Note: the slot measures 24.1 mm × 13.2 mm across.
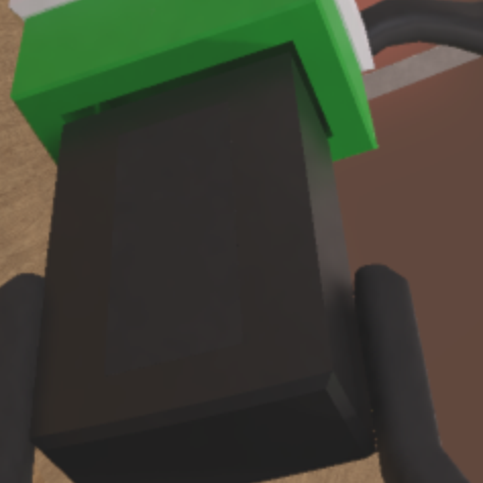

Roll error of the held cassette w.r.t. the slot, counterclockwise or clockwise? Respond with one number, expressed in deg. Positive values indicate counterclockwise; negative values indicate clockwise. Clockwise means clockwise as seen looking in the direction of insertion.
0
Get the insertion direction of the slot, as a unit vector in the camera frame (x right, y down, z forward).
[-0.03, -0.62, 0.79]
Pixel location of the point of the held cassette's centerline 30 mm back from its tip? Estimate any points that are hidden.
(203, 383)
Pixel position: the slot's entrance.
(198, 126)
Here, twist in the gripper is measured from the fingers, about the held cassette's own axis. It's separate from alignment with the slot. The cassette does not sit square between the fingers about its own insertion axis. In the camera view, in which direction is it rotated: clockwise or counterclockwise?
Counterclockwise
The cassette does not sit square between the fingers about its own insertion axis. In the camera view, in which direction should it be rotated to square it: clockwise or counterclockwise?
Clockwise
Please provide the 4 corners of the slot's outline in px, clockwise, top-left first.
(60, 115), (292, 39), (333, 136), (116, 201)
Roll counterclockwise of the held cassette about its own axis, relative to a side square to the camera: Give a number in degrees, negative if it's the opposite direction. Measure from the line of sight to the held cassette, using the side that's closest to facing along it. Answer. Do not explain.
21
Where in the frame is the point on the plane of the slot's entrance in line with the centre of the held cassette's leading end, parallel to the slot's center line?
(197, 127)
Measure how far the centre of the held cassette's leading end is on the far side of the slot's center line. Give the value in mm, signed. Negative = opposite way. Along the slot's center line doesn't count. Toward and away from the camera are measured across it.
0.2
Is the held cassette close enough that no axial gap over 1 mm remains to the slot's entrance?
Yes
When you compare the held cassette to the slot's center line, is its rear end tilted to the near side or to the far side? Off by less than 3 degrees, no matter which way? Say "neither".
neither
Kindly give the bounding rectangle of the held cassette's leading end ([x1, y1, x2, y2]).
[74, 55, 318, 194]
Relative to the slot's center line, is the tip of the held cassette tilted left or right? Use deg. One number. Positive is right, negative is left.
0
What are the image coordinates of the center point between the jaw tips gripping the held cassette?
(201, 286)
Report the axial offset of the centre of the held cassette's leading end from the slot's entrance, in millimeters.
0.2 mm
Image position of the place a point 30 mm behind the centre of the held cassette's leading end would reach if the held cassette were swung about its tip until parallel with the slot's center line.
(204, 383)
